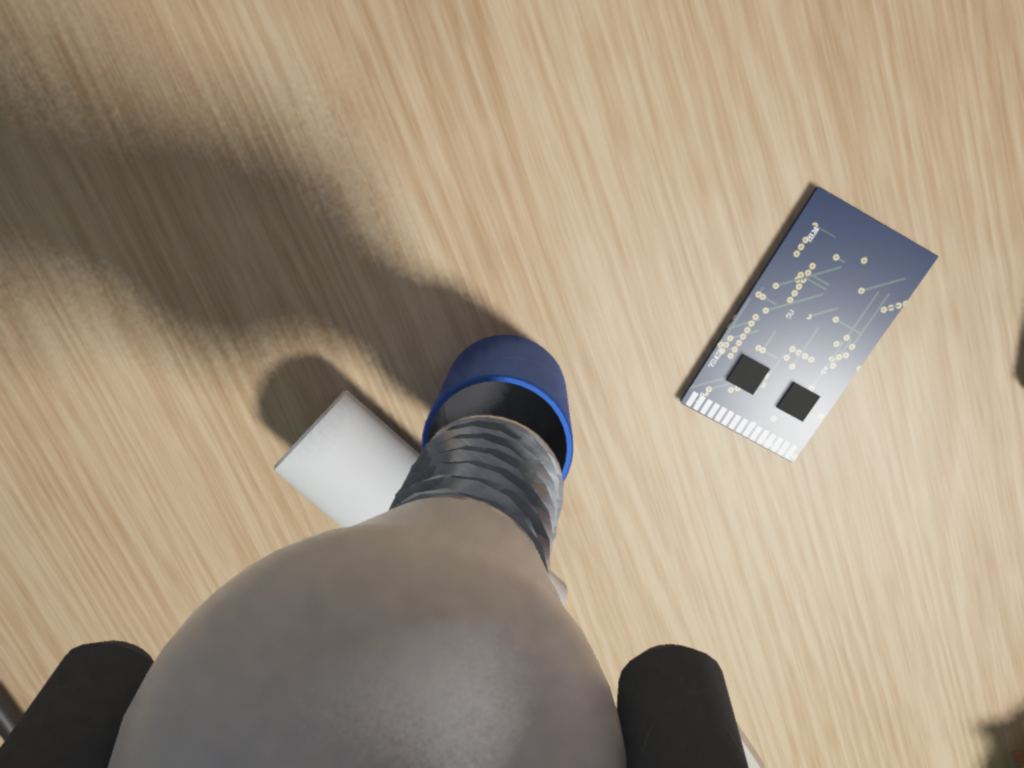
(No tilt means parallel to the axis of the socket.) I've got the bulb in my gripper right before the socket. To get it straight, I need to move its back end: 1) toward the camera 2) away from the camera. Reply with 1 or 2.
1

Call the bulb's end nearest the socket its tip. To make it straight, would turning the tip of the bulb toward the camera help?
No

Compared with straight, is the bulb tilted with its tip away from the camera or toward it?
It's tilted with its tip toward the camera.

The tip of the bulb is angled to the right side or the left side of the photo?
It is angled to the right side.

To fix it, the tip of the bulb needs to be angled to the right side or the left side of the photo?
It needs to be angled to the left side.
